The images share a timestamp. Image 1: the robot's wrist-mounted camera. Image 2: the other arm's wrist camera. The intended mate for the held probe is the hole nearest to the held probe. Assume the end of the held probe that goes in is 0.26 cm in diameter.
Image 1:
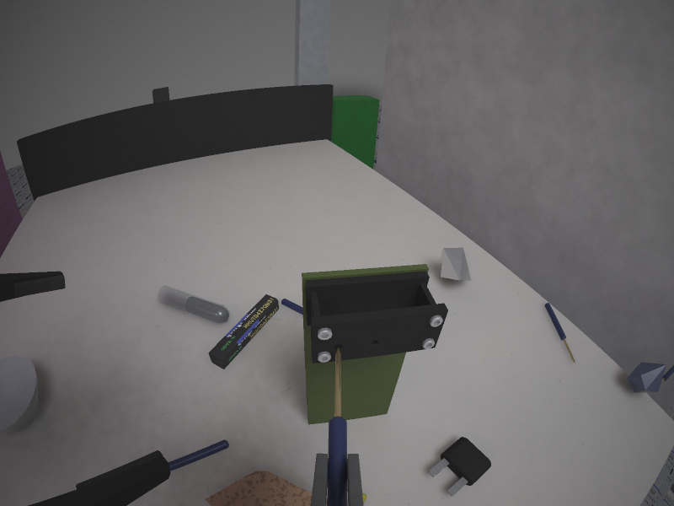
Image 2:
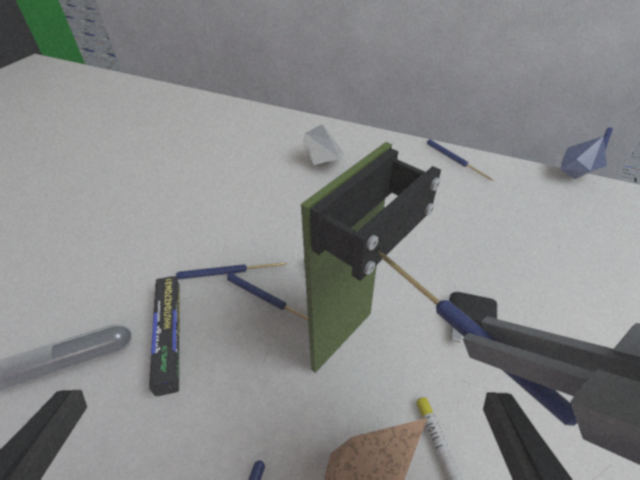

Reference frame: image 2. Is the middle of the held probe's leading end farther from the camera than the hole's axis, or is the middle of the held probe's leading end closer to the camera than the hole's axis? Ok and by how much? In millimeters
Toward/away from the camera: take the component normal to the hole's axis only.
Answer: 0 mm
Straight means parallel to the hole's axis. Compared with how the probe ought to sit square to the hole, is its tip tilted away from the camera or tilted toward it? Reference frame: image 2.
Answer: Away from the camera
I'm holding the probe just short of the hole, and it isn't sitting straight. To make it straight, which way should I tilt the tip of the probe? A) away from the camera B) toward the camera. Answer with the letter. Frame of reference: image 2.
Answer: B
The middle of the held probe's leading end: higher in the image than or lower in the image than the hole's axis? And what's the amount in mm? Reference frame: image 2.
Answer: 0 mm
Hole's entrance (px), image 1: (338, 347)
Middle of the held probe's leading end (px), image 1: (338, 347)
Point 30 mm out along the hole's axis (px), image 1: (350, 401)
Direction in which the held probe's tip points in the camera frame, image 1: [0.01, -0.62, 0.78]
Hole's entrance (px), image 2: (377, 250)
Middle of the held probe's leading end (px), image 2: (377, 251)
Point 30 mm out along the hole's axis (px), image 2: (434, 283)
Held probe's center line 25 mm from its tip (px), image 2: (418, 286)
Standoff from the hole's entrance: 0 mm
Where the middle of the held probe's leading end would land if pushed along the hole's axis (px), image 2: (377, 251)
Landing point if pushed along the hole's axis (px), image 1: (338, 347)
